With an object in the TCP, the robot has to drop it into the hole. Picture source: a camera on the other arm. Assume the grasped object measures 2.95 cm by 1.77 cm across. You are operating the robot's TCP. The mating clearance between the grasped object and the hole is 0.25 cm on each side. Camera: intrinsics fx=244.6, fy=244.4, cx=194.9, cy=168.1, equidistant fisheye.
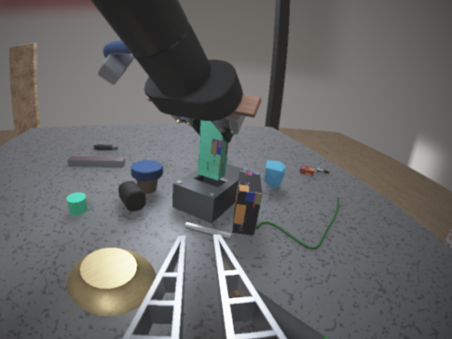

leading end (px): [211, 175]
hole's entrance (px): [210, 179]
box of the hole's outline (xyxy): [194, 173, 226, 186]
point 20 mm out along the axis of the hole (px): [211, 164]
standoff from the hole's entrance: 7.1 mm
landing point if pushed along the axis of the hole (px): [210, 180]
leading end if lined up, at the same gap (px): [211, 174]
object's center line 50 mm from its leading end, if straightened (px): [214, 136]
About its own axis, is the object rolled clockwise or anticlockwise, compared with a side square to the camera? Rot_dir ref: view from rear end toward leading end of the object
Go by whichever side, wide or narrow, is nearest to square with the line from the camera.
clockwise
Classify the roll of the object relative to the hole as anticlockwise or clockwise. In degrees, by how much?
0°
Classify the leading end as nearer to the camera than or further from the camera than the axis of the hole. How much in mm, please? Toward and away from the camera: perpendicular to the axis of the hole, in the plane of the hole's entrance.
Hard to tell from this view: somewhere between 6.0 mm nearer and 7.0 mm further. A closer look or another angle would help.
